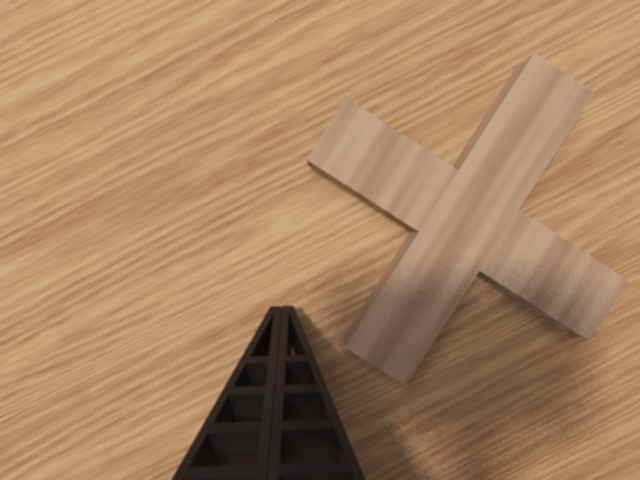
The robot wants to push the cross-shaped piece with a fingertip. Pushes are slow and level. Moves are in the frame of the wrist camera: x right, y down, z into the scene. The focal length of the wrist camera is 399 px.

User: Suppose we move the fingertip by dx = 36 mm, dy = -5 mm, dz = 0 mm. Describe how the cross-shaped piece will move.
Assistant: It slides, and turns counterclockwise by about 20° (seen from above).

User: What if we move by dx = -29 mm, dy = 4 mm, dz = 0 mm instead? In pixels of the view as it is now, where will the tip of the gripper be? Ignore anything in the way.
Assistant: [185, 336]
